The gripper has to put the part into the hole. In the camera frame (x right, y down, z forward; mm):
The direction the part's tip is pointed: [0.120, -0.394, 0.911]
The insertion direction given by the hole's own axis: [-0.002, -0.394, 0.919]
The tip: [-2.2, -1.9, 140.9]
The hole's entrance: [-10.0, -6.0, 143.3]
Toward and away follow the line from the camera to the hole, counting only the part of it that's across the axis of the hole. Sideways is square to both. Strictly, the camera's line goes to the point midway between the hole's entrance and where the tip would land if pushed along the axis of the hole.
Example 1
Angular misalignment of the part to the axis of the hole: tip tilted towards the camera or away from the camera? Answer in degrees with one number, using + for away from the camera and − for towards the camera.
-1
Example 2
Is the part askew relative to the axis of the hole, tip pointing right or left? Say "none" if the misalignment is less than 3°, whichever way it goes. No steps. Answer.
right
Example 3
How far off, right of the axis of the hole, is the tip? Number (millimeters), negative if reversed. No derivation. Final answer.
8
